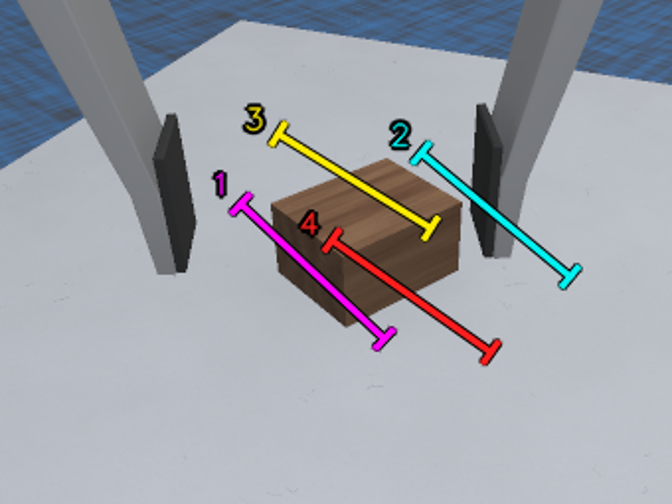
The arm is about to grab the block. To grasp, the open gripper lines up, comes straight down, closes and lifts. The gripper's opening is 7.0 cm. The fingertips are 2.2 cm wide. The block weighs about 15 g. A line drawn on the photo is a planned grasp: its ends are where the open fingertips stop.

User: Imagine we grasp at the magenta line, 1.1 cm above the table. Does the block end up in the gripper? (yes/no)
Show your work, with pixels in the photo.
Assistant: Open fingertips: [240, 203] and [384, 338]
Way in: clear.
The fingers overlap it by 1.1 cm from their tips.
Width at the pads: 3.0 cm
Once gripped, the pads press on it head-on.
Weight: about 15 g
Center of mass: [367, 238], 1.6 cm horizontally from the middle of where it's gripped
The pads can hold that.
Answer: yes
